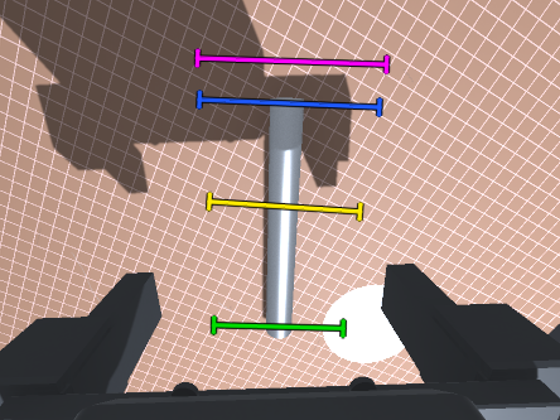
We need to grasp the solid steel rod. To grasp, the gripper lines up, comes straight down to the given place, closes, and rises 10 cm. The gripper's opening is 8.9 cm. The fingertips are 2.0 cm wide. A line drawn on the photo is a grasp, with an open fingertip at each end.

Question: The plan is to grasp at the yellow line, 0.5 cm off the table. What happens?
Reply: It's held firmly, and lifts cleanly.
